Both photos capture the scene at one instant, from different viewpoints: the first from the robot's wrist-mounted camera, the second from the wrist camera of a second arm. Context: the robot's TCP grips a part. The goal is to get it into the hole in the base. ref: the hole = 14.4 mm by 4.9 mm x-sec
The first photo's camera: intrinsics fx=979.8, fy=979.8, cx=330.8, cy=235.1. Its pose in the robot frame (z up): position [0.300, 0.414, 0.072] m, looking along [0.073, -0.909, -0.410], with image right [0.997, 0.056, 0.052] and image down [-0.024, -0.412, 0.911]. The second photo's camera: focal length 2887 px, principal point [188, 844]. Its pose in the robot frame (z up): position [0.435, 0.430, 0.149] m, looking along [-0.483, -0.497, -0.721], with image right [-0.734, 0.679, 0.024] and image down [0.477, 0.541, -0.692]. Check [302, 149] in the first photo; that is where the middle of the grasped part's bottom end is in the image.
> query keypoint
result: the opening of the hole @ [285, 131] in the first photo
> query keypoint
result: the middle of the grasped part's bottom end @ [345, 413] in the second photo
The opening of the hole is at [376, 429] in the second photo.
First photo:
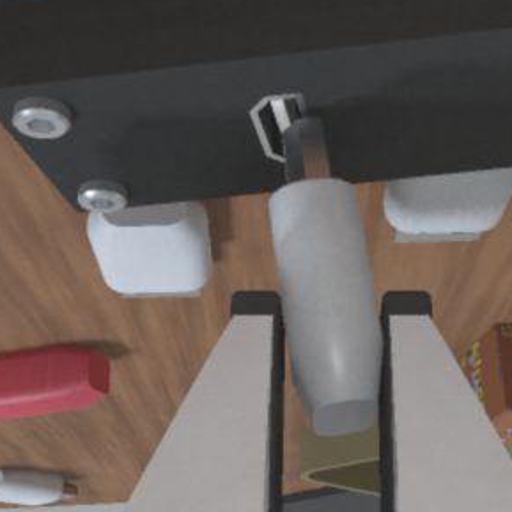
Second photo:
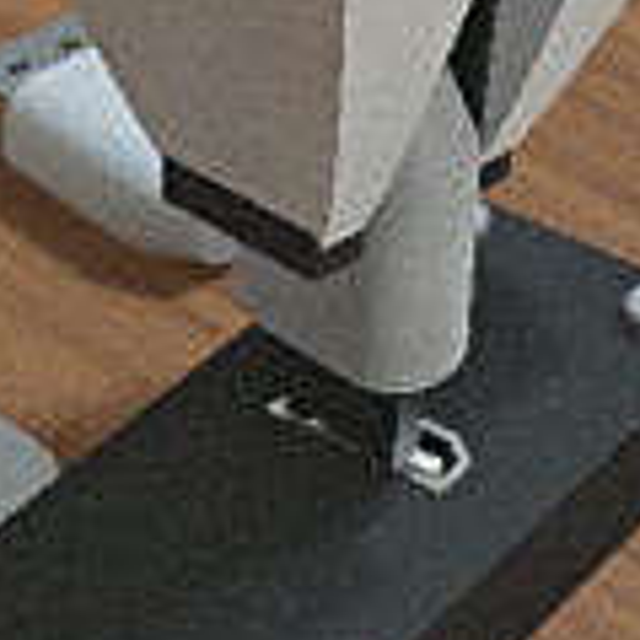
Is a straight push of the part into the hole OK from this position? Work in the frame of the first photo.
No. Swing the part's rear end 5 degrees to the left and 2 degrees away from the viewer, pivoting on its tip. Turn it 7 degrees anticlockwise, as seen from its rear end. Shift the part 2.0 mm to the left and 1.6 mm toward the viewer. Then guide it straight in.
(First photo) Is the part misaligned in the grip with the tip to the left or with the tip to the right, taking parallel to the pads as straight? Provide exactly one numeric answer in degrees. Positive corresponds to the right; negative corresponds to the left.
-8
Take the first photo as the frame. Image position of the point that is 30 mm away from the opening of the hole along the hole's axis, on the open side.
[294, 376]
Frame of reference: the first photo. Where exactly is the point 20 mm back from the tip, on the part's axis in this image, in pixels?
[326, 303]
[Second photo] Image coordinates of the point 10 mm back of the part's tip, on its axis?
[348, 312]
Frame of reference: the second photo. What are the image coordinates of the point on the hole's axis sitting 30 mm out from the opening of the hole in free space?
[407, 81]
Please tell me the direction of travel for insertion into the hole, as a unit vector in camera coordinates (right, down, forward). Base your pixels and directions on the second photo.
[-0.02, 0.69, 0.72]
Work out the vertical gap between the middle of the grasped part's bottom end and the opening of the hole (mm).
1.7
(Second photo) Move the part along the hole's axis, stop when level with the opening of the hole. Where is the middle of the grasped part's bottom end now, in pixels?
[343, 431]
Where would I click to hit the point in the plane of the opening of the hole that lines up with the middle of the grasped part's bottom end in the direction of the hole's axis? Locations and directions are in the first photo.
[301, 137]
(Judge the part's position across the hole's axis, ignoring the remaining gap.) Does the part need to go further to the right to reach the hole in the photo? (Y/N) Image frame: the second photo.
Y
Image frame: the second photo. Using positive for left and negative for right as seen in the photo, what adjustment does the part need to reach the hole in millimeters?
-2.5 mm
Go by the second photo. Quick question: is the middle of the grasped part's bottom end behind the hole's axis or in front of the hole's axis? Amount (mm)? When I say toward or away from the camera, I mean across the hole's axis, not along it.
0.5 mm in front
